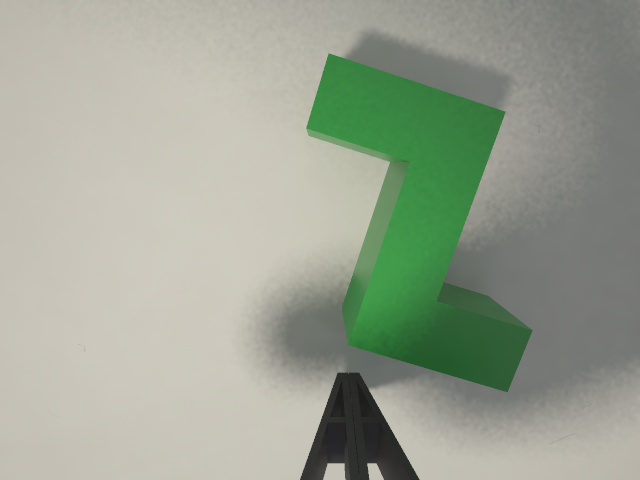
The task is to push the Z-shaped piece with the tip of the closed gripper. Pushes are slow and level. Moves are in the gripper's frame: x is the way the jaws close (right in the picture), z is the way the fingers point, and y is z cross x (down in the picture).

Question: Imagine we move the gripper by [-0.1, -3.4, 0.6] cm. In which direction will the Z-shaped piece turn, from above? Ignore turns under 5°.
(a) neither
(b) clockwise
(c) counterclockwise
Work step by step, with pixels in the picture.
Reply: The push goes from [347, 390] to [345, 288].
In the picture, it goes mostly up.
The center of mass is at [411, 224]. Projected to the push's height, it's at [406, 221].
The push's line passes left of the center of mass.
Pushing up, left of the center of mass, turns it clockwise.
Answer: b
